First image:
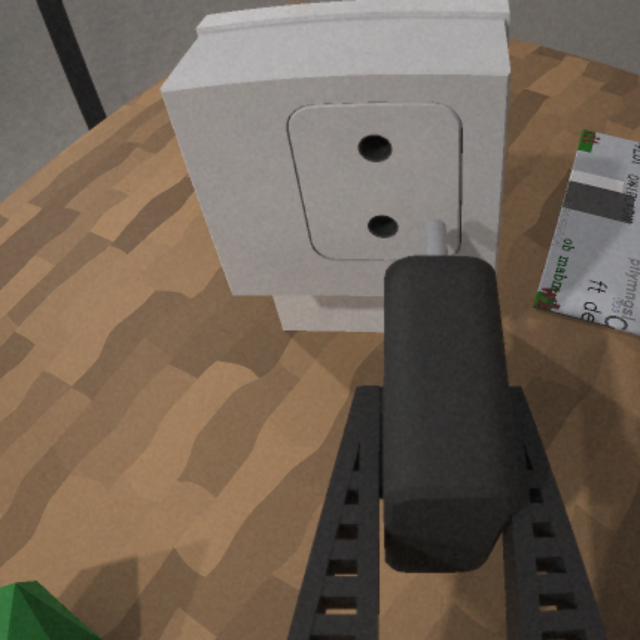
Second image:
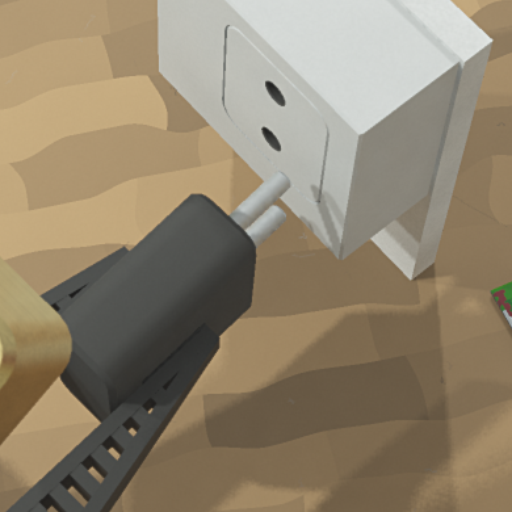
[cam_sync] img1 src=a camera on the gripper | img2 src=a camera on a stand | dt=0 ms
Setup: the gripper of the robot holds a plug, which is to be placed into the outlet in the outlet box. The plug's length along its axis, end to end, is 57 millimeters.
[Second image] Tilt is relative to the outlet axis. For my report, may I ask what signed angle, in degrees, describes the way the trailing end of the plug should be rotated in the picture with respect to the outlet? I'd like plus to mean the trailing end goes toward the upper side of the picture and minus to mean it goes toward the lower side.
+6°

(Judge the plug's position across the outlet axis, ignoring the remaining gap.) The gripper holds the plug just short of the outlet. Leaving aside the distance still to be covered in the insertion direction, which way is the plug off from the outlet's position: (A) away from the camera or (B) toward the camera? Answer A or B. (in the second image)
A

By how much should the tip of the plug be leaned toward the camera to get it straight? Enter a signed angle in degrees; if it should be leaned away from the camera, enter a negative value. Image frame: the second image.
-2°

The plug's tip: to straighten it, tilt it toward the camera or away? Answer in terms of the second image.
Away, by 2°.

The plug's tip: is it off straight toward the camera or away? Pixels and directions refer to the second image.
Toward, by 2°.

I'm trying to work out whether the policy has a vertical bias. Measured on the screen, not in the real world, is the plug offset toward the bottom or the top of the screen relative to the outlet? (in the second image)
Bottom
